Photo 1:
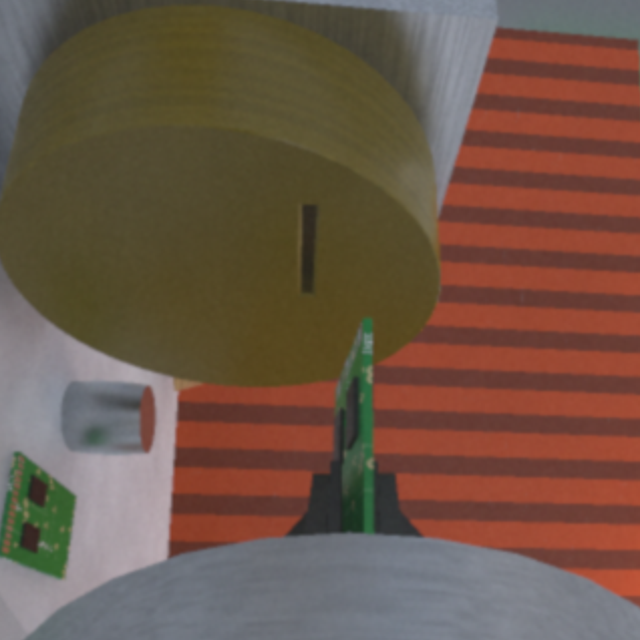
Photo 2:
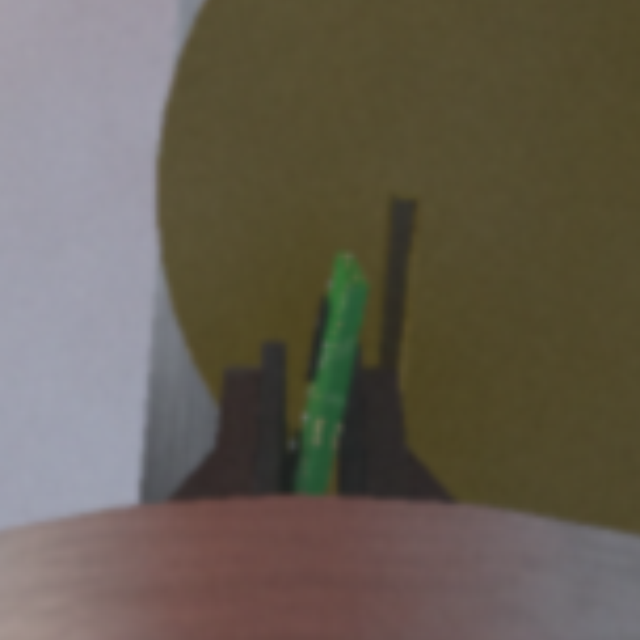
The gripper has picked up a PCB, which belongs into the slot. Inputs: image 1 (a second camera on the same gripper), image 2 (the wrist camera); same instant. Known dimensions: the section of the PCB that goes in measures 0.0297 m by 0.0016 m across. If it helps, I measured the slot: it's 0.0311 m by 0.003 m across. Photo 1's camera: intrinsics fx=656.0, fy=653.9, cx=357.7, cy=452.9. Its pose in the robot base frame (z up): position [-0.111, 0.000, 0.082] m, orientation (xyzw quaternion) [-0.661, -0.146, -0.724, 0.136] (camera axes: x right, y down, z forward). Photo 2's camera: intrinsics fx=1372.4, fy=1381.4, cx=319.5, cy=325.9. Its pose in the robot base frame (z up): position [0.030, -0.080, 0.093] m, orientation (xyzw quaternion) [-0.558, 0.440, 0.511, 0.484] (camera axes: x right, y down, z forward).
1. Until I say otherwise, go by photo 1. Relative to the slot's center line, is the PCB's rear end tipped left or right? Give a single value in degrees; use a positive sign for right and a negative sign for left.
0

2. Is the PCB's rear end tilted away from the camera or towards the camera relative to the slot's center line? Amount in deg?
0 degrees

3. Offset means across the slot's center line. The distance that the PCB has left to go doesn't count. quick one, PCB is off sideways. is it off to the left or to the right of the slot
to the right

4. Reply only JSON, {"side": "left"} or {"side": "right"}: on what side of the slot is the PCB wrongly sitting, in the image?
{"side": "right"}

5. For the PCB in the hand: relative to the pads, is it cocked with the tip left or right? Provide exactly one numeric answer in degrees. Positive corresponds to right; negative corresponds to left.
0

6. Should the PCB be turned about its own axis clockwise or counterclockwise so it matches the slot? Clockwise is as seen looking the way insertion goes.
counterclockwise

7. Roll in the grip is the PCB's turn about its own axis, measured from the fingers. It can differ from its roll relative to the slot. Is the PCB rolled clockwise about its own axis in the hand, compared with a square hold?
yes

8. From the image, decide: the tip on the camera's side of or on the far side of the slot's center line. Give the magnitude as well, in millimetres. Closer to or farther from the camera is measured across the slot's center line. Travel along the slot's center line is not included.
camera's side, 5 mm

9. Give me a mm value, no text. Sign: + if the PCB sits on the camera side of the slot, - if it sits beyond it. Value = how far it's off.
5
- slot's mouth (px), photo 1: [307, 255]
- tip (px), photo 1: [351, 356]
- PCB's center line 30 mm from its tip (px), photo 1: [351, 500]
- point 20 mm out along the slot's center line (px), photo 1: [305, 334]
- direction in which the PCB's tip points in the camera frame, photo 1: [0.00, -0.94, 0.35]
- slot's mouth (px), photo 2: [394, 318]
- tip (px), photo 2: [317, 384]
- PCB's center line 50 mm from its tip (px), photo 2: [316, 480]
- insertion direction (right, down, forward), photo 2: [0.00, -0.10, 1.00]
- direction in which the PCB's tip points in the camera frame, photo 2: [0.00, -0.10, 1.00]
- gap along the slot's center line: 28 mm
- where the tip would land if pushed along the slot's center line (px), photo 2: [318, 354]
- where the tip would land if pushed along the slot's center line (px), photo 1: [352, 242]
